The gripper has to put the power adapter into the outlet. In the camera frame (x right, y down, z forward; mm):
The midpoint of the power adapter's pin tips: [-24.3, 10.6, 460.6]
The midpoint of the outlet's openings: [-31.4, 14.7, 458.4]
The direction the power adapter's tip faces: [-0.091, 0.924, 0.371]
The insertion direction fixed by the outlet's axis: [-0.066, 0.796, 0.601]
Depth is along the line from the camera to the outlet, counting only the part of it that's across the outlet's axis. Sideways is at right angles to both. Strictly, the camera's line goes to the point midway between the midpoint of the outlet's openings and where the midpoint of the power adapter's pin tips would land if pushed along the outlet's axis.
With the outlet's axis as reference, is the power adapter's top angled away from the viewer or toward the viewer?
Away
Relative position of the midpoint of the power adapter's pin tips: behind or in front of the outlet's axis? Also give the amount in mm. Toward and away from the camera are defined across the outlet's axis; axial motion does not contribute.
Behind, 4.1 mm
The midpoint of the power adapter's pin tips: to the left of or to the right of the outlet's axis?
Right
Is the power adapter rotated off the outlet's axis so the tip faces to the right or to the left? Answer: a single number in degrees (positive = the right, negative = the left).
-2
